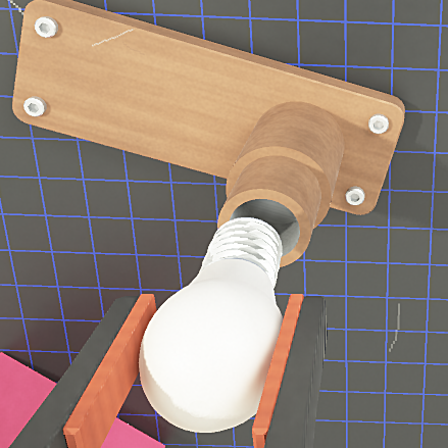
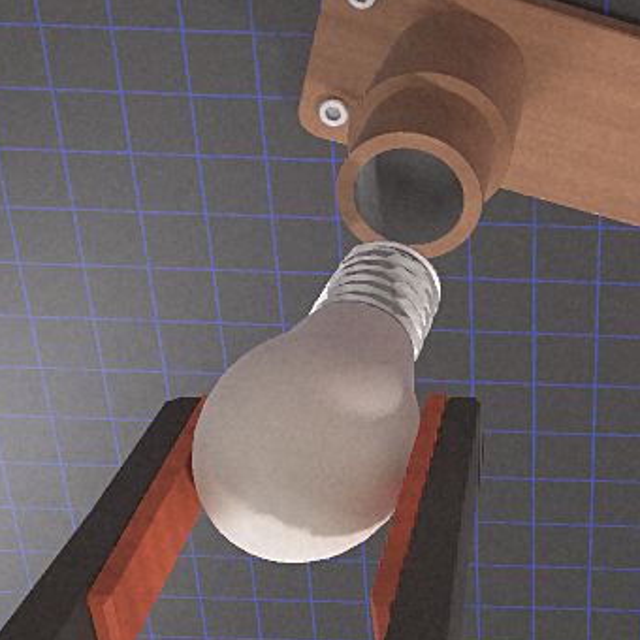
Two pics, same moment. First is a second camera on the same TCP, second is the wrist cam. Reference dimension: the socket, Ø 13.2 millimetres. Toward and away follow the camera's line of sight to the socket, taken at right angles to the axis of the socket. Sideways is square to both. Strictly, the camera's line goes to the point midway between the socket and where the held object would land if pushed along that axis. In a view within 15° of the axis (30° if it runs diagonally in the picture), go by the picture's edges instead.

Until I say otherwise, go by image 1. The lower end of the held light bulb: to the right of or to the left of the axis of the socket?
Left
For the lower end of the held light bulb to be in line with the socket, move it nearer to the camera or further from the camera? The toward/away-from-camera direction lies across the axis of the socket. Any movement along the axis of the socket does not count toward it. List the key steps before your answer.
Image 1: leading end at [247, 245], socket at [264, 229]
Image 2: leading end at [390, 283], socket at [408, 197]
Let g be the gap along the axis, d the offset away from image 1's camera, and s the offset to the right in image 1
s ≈ -1.7 mm
In image 1 it looks 3.3 mm out along the axis: 0.58 g + 0.81 d + 0.01 s = 3.3
In image 2 it looks 9.4 mm out along the axis: 0.53 g - 0.85 d = 9.4
Solving: g = 11.3 mm, d = -4.0 mm
Final answer: Further
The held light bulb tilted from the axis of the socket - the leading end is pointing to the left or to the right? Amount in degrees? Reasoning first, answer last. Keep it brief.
Leading end at [247, 245]
30 mm back along its center line: [207, 382]
If it were straight, that would be at [190, 381]
The difference has a component of 15.6 px to the right
At about 7.83 px/mm, that's 15.6 / 7.83 = 2.0 mm
Its rear end leans asin(2.0 / 30) = 4° that way, so its leading end points to the left
Final answer: 4° left
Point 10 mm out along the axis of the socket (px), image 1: [251, 262]
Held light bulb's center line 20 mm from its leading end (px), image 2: [328, 406]
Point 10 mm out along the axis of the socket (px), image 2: [390, 243]
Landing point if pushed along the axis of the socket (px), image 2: [411, 229]
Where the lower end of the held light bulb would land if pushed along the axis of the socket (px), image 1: [262, 209]
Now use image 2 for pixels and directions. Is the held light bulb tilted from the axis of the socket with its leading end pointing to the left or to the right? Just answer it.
Right
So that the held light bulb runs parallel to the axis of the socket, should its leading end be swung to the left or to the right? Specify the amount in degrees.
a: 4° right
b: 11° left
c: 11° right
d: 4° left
d
